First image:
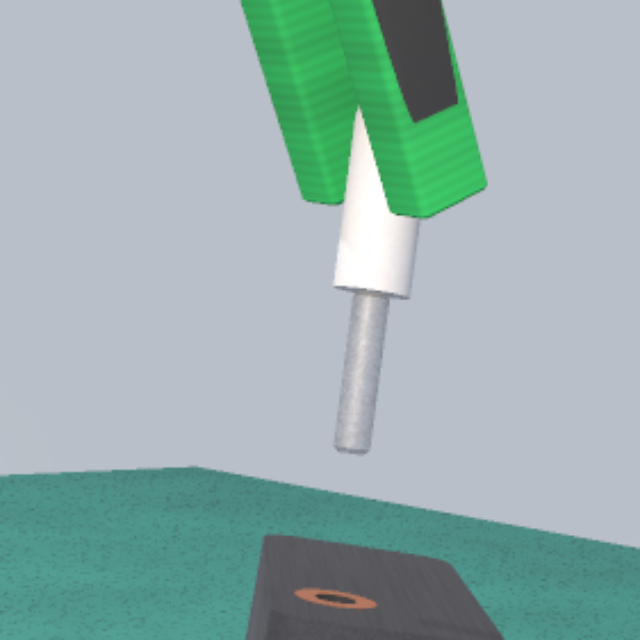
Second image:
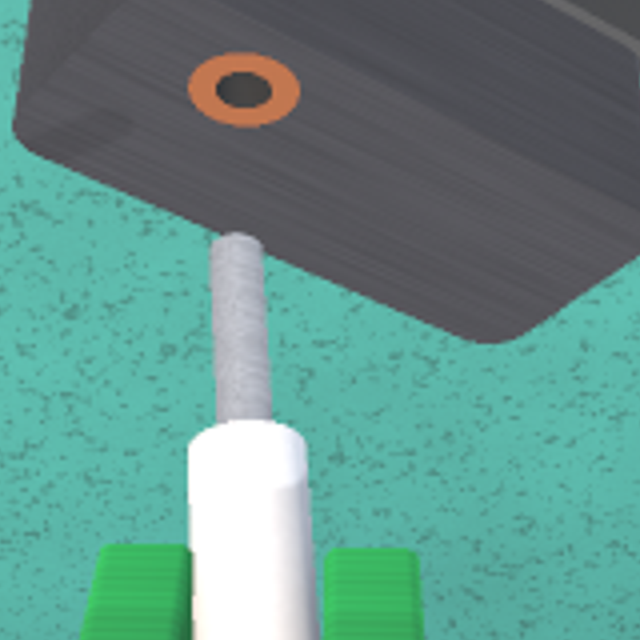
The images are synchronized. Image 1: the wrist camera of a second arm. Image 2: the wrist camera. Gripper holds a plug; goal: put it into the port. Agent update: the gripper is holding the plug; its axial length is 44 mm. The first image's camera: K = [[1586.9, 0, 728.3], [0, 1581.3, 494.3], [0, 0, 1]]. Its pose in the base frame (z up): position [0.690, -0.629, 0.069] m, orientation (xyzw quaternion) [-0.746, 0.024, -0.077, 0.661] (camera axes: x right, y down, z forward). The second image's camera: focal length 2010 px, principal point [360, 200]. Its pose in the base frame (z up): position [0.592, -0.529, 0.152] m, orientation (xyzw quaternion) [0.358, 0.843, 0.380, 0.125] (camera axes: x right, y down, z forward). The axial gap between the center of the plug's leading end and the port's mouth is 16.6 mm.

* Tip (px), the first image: [351, 453]
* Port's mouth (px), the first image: [335, 599]
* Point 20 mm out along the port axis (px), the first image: [367, 424]
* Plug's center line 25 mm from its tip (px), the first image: [380, 230]
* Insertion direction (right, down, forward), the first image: [-0.19, 0.98, 0.08]
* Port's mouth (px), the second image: [244, 90]
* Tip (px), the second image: [235, 243]
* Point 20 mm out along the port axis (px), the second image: [232, 291]
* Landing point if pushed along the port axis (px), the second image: [244, 78]
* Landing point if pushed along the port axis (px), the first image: [324, 598]
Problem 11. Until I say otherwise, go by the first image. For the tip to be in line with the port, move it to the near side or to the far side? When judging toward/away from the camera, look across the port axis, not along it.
Far side
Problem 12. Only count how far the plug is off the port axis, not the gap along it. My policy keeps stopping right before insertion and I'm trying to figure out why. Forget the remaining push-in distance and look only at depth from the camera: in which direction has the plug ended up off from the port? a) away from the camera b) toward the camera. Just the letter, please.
b
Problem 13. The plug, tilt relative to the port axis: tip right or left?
Right
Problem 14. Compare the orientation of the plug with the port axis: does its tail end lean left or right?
Left
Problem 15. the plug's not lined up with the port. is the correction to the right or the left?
to the right
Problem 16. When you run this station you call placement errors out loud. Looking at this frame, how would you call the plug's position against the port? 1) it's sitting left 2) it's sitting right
1
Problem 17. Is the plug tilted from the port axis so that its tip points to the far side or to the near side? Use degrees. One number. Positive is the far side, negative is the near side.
-5
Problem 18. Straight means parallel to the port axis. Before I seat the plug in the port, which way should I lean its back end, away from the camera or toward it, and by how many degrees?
Toward the camera, by 5 degrees.
